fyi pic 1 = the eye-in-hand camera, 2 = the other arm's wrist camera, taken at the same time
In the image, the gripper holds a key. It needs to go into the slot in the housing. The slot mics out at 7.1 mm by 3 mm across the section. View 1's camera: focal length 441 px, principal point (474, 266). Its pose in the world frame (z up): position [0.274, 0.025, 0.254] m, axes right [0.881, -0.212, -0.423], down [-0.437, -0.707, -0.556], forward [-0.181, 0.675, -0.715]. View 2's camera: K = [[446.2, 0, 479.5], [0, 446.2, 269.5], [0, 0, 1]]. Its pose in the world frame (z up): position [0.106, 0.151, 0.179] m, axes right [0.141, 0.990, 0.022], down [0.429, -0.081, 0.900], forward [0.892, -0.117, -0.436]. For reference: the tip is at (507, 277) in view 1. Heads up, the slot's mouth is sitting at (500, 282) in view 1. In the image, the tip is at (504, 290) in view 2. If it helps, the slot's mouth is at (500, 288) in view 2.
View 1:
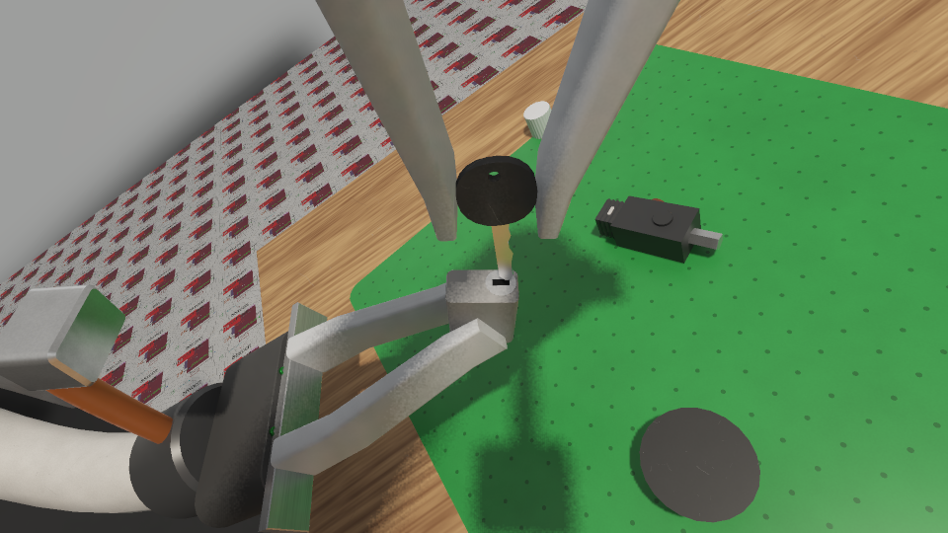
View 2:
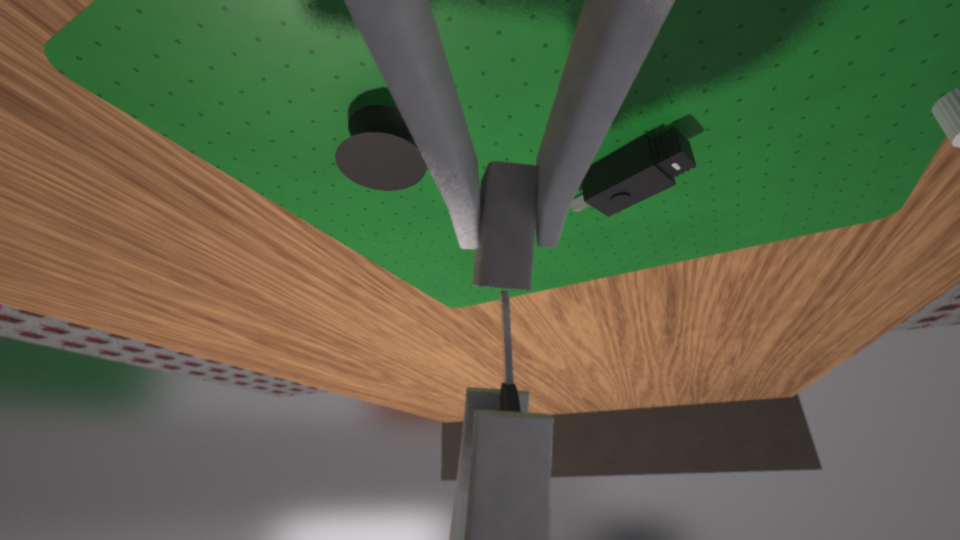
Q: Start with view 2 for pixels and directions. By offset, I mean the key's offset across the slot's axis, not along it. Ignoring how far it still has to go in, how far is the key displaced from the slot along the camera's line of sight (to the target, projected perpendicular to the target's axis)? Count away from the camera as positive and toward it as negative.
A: +3 mm
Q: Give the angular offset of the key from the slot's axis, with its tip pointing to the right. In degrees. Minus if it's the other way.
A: -7
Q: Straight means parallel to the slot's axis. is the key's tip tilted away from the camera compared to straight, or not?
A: yes
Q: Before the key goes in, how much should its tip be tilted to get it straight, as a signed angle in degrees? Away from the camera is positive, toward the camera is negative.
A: -7°
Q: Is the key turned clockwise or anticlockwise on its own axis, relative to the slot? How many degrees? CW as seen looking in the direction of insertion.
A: Anticlockwise, 2°
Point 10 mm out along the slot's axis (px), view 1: (501, 268)
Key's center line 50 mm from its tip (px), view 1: (494, 180)
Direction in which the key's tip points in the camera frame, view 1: [0.14, 0.64, 0.75]
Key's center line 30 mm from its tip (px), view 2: (508, 377)
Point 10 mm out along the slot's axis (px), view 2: (498, 316)
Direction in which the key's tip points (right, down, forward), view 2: [-0.04, -0.99, 0.15]
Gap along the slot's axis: 1 mm
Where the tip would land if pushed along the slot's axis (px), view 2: (504, 288)
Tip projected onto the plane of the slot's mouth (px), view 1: (507, 278)
